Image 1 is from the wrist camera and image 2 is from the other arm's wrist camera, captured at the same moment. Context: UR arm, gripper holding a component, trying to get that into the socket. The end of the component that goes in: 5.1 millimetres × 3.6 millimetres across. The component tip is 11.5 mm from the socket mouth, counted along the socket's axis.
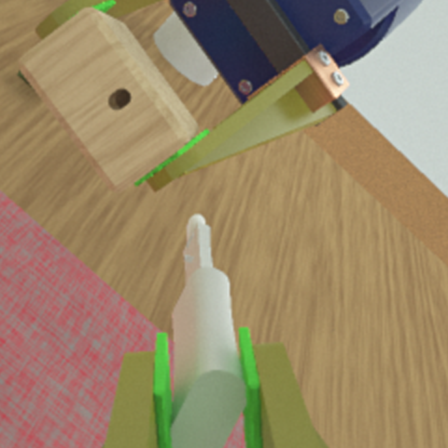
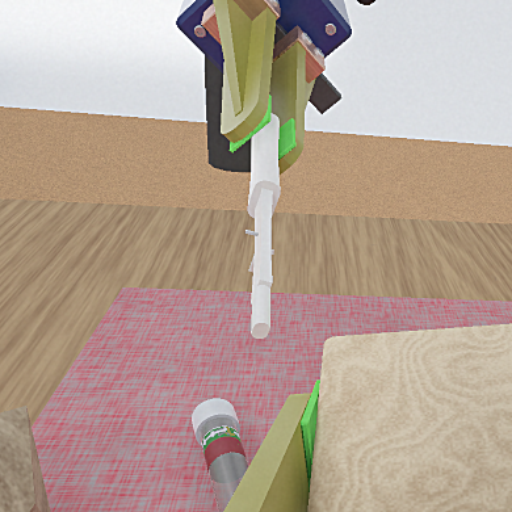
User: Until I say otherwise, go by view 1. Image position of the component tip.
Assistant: (195, 224)
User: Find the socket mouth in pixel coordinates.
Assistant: (119, 99)
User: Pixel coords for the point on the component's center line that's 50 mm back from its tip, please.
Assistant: (200, 295)
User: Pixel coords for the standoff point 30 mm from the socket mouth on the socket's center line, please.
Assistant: (98, 101)
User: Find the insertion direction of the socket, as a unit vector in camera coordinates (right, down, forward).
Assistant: [0.04, -0.19, 0.98]
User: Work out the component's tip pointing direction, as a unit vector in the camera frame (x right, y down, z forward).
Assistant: [-0.03, -0.28, 0.96]
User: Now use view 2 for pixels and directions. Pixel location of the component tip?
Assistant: (260, 330)
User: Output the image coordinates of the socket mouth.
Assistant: (416, 352)
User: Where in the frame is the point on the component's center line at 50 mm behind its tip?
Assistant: (263, 207)
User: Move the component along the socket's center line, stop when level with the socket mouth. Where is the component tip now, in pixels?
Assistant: (252, 369)
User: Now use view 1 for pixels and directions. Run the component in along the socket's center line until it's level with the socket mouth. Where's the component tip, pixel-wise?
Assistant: (198, 217)
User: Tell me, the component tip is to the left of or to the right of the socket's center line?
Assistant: Right
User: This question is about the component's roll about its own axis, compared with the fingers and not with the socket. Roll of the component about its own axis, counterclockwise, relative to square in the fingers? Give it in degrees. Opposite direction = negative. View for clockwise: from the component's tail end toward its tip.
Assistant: -29.2
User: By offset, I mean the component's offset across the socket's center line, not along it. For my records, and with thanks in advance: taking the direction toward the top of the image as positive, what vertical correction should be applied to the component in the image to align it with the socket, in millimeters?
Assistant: +28.0 mm
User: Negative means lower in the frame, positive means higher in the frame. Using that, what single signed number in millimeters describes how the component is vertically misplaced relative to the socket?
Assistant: -28.0 mm
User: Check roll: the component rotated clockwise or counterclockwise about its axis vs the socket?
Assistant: Counterclockwise
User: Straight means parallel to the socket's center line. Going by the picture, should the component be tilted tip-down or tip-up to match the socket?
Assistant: tip-down
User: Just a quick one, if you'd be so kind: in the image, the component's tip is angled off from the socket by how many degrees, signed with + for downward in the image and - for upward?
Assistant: -5.5°
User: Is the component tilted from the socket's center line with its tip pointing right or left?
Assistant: Left
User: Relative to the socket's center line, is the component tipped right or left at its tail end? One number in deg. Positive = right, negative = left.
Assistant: 4.3
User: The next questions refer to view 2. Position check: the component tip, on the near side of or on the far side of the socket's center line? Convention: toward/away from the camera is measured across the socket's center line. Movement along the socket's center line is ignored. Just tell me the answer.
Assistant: Far side
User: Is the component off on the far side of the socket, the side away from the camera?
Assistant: Yes
